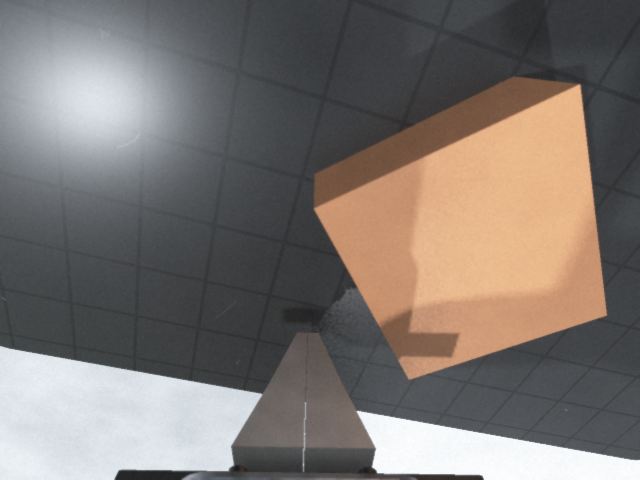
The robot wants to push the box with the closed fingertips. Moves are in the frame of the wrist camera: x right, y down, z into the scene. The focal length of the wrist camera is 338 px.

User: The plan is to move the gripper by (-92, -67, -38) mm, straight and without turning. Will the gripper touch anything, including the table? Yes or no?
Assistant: No

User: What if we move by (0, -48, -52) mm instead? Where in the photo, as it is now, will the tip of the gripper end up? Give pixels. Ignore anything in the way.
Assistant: (300, 224)

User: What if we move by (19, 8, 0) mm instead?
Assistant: (350, 359)

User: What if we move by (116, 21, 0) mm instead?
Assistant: (573, 389)
